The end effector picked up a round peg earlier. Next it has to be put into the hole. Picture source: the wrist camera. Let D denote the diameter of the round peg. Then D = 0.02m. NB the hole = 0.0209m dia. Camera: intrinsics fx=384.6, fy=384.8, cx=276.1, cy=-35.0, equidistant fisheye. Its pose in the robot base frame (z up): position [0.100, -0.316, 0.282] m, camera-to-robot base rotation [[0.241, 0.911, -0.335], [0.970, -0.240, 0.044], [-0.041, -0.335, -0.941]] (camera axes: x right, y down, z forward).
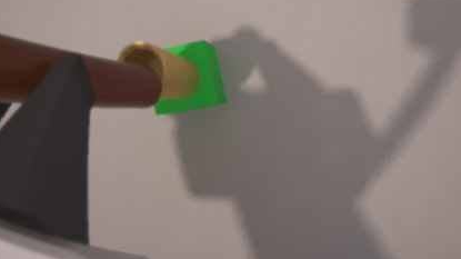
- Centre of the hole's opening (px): [139, 69]
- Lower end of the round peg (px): [143, 87]
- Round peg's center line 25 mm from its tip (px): [111, 84]
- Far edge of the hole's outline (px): [120, 65]
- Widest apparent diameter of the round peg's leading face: 43 px
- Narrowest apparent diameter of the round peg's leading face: 35 px
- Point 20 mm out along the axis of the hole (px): [122, 65]
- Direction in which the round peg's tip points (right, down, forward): [0.23, 0.32, 0.92]
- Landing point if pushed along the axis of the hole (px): [147, 87]
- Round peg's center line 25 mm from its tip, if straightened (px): [121, 84]
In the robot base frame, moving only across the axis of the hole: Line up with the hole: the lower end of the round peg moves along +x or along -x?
-x
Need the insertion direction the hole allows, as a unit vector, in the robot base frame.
[0.00, 0.00, -1.00]
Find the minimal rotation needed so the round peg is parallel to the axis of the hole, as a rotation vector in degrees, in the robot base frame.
[-11, 2, 0]
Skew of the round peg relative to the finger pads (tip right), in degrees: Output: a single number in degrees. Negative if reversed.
13
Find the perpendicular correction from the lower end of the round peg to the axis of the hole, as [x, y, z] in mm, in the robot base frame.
[-9.5, -2.4, 0.0]
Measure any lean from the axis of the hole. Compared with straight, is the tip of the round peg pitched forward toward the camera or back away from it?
The tip is pitched forward toward the camera.
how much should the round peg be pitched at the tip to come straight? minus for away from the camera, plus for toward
-11°
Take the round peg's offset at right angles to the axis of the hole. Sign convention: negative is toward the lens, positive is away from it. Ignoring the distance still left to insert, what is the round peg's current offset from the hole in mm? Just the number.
-5.4
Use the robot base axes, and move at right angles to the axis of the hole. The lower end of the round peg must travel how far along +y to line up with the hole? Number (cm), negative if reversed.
-0.24
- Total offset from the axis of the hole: 0.98 cm
